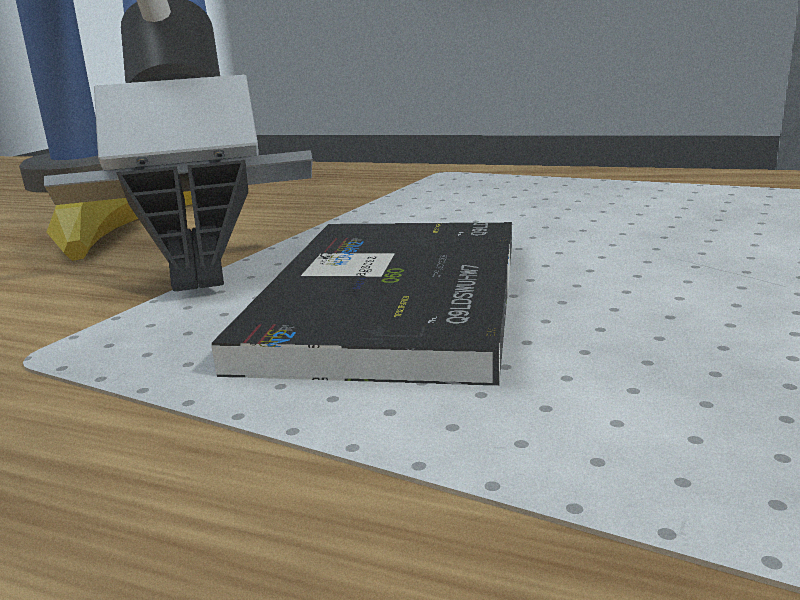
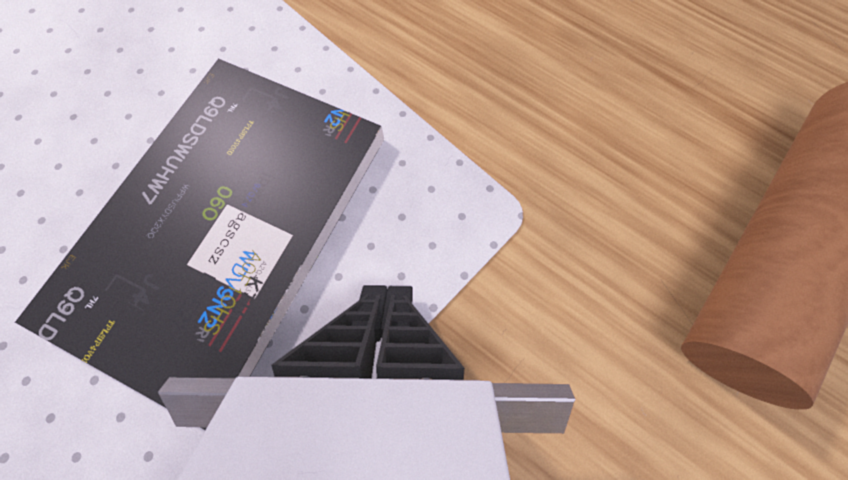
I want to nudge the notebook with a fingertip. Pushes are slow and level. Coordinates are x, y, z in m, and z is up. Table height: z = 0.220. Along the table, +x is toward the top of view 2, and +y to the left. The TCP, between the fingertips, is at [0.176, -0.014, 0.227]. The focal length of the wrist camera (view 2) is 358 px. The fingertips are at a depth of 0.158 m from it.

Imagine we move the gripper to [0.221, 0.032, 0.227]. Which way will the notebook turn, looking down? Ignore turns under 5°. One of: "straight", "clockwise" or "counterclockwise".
counterclockwise

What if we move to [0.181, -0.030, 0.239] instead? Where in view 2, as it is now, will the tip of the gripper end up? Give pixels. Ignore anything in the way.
[422, 274]

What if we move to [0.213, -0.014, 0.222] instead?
[391, 216]
